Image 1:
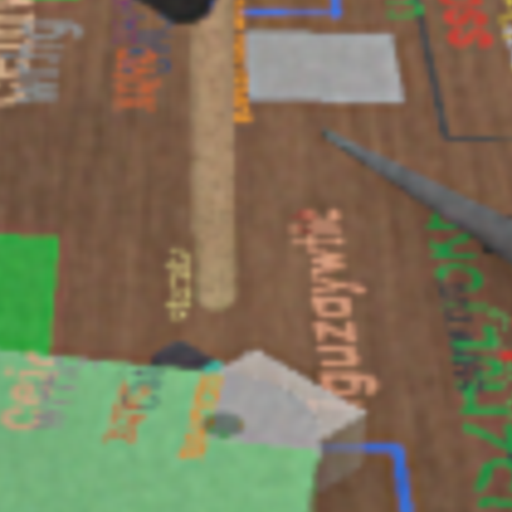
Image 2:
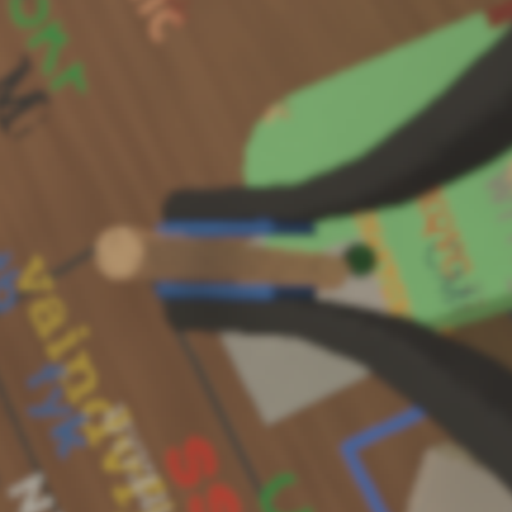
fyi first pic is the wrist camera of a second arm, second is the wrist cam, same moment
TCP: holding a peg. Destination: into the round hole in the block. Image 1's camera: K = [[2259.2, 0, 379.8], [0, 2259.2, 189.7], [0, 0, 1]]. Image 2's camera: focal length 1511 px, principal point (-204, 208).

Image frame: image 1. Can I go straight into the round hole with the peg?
No. Tilt the peg's rear end 3° to the right, pivoting on its tip. Move the peg 1 mm to the right and 2 mm nearer to the camera. Then push it straight in.
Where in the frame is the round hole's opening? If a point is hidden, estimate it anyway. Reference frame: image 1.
(223, 424)
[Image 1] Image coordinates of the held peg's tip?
(216, 306)
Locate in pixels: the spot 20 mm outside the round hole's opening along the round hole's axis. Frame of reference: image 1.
(230, 280)
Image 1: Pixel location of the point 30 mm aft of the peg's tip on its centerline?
(212, 75)
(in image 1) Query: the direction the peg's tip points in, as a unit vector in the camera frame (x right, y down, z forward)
[-0.02, 0.85, 0.52]
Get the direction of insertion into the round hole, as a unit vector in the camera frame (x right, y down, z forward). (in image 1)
[-0.07, 0.86, 0.50]
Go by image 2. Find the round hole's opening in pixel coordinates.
(359, 260)
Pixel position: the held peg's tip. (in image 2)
(335, 272)
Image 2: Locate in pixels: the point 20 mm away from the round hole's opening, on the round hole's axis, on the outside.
(299, 260)
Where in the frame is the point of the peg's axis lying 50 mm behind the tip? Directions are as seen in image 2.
(162, 257)
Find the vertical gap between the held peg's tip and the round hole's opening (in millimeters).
15 mm
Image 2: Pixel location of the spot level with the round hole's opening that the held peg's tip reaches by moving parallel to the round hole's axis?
(377, 271)
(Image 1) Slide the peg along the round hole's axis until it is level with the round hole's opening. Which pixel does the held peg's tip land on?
(211, 411)
